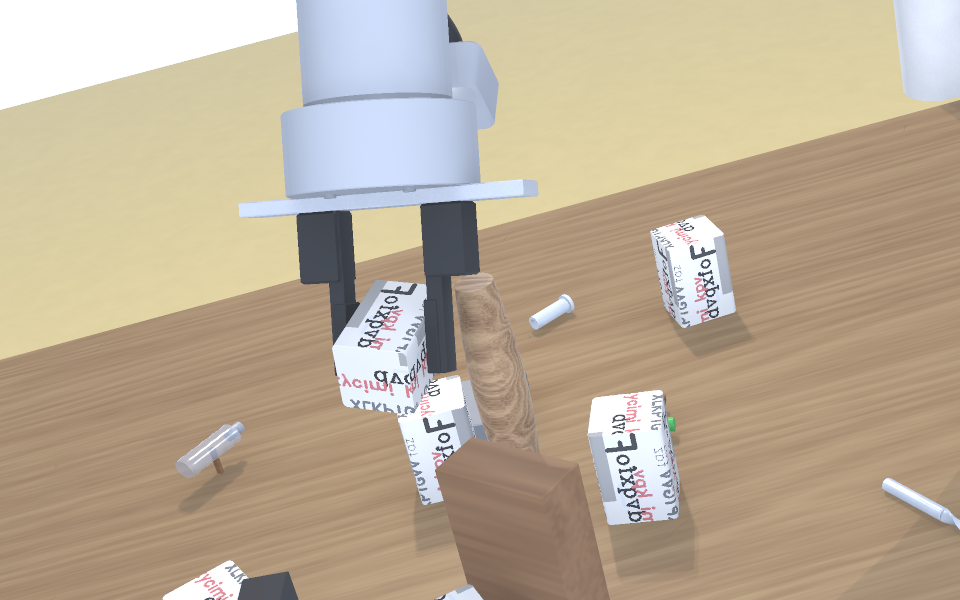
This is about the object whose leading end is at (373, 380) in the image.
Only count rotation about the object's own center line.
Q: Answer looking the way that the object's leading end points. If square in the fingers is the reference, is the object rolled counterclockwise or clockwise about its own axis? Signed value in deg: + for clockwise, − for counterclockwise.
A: -9
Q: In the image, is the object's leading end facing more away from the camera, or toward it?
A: toward
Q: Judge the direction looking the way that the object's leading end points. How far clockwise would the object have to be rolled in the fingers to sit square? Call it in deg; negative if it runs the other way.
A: 9
